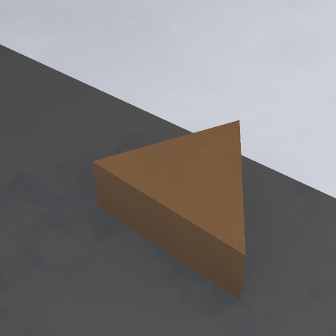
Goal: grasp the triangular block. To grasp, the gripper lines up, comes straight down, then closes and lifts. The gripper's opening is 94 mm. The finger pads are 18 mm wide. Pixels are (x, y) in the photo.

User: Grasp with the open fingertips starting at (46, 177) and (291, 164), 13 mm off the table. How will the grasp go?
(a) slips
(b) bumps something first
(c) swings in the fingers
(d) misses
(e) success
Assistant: e
